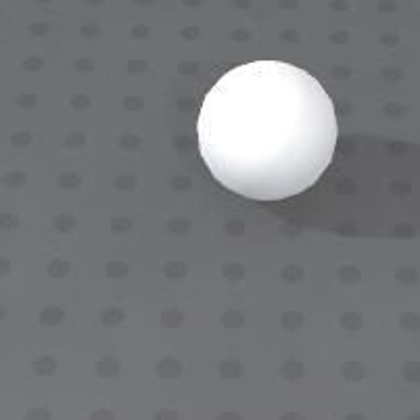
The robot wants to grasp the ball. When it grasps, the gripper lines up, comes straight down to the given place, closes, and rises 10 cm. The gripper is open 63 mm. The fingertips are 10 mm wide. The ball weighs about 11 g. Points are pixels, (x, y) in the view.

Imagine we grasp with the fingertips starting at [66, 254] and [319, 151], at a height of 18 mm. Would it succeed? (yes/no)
no
